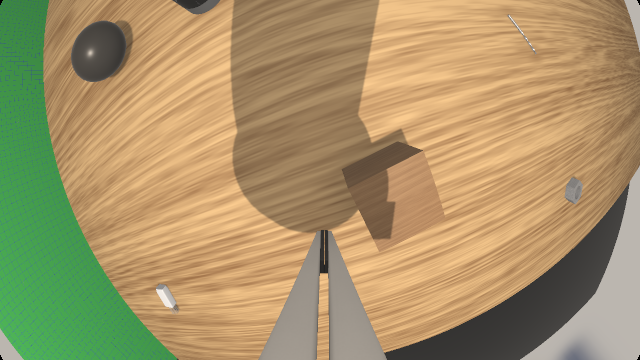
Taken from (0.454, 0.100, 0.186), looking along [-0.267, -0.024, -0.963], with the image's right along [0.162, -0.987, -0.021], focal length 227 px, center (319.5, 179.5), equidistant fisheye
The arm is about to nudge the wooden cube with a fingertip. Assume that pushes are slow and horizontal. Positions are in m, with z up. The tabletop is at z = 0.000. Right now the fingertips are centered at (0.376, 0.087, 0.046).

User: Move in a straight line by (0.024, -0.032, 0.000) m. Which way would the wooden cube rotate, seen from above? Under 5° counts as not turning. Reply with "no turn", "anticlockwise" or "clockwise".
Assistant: no turn

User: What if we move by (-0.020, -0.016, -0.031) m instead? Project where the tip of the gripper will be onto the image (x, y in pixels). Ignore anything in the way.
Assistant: (338, 240)
